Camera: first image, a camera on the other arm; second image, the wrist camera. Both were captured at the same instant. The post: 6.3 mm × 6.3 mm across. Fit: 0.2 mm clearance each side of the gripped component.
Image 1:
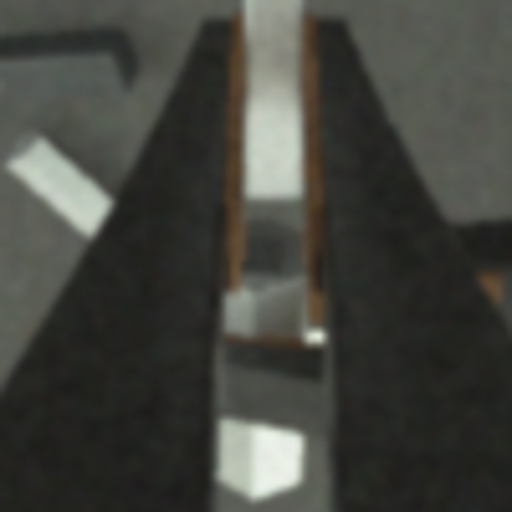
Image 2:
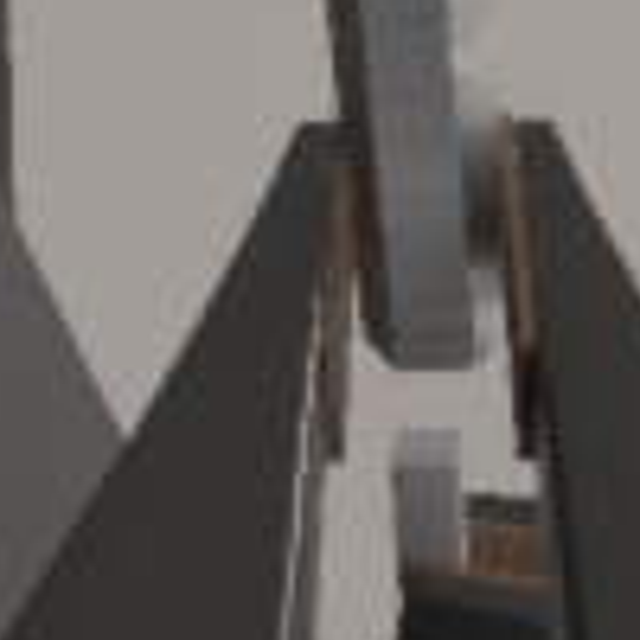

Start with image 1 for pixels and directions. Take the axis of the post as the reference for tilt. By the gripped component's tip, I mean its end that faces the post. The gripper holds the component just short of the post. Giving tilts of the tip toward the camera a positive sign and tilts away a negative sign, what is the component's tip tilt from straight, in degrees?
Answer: +2°
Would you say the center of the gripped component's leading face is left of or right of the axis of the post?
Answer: Left
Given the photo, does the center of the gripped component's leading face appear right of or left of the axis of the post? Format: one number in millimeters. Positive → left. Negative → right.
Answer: 1.9
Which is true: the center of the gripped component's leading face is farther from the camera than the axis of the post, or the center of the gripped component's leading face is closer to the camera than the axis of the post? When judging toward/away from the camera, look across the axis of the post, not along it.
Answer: Closer
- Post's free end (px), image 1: (273, 178)
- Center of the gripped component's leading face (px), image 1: (259, 254)
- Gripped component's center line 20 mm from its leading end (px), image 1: (258, 353)
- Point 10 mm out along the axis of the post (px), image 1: (273, 237)
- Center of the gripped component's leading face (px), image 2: (438, 336)
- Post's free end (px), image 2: (426, 447)
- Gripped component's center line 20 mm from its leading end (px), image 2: (421, 146)
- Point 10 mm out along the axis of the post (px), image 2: (421, 361)
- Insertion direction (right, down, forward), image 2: [0.03, 0.91, 0.42]
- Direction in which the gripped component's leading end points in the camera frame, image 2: [0.07, 0.91, 0.40]
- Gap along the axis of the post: 11.7 mm
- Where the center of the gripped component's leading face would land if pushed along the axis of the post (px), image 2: (442, 436)
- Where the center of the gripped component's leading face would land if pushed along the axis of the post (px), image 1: (258, 186)
